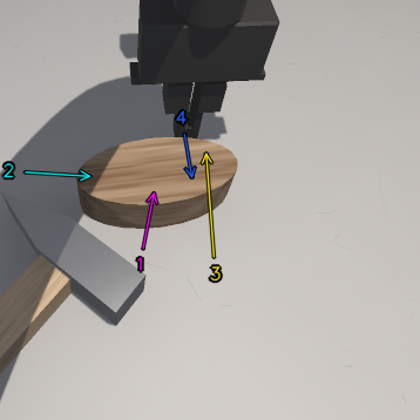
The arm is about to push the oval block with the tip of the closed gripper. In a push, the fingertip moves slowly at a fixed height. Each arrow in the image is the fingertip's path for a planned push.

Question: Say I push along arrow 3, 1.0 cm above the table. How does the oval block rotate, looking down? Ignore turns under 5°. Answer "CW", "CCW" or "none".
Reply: CCW

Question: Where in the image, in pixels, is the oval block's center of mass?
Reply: [156, 182]

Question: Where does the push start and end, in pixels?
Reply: From [214, 257] to [206, 153]
